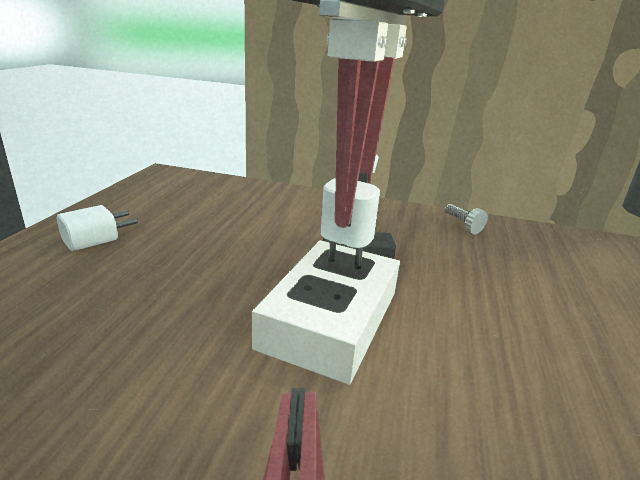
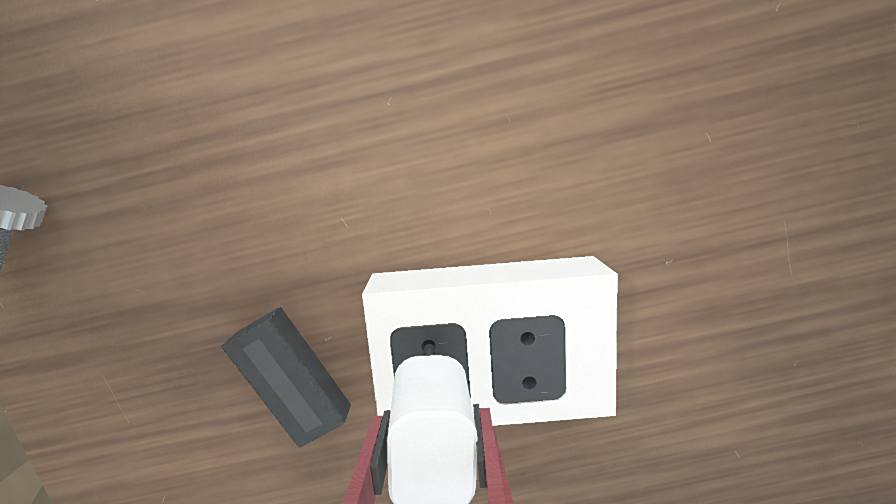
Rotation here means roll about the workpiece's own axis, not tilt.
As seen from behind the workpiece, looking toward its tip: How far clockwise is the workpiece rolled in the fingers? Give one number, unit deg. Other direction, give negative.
6
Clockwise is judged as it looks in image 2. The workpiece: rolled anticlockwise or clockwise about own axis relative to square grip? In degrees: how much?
clockwise, 6°
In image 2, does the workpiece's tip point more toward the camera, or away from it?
away
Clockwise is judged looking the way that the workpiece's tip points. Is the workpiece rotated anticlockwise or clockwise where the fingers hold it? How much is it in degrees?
clockwise, 6°
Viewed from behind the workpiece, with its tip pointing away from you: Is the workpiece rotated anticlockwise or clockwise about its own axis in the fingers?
clockwise
